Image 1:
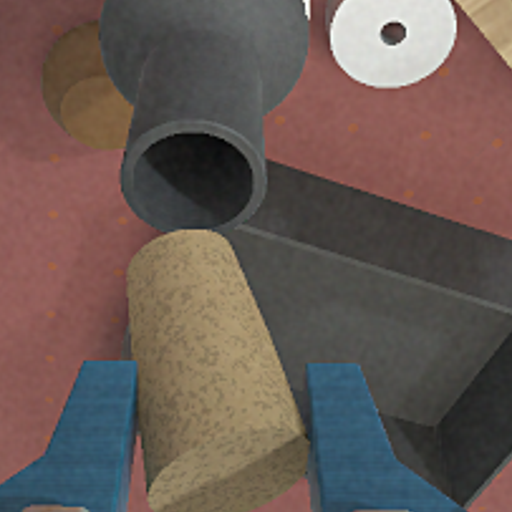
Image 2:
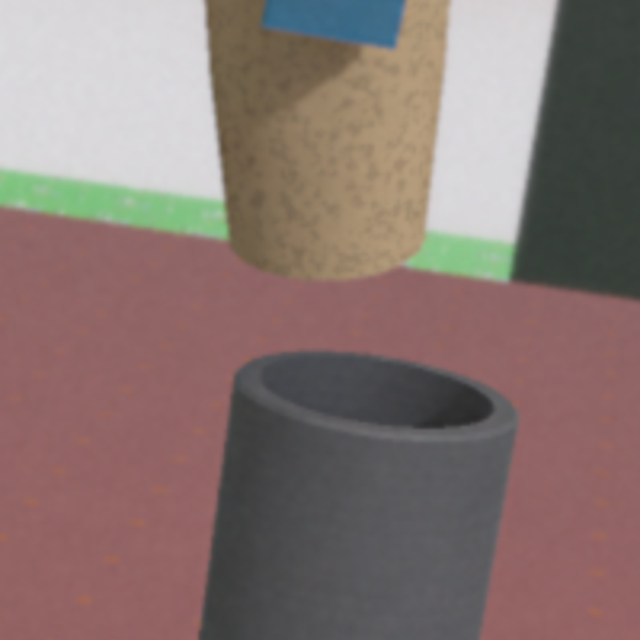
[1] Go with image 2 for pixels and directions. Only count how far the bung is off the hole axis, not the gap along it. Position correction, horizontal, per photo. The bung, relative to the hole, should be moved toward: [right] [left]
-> Right
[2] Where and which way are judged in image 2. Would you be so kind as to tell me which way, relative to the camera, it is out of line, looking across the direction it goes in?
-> Away from the camera
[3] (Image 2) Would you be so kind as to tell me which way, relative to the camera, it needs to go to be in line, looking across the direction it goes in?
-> Toward the camera
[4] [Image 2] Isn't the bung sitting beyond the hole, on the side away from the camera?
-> Yes
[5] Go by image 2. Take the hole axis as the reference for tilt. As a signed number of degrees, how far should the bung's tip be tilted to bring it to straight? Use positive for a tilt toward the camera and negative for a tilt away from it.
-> +15°
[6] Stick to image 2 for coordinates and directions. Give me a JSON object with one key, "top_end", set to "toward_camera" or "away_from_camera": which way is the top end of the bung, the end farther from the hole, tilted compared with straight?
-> {"top_end": "toward_camera"}
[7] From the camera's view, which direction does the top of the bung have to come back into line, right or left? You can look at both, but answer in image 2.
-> Right
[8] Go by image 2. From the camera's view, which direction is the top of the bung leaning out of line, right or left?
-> Left
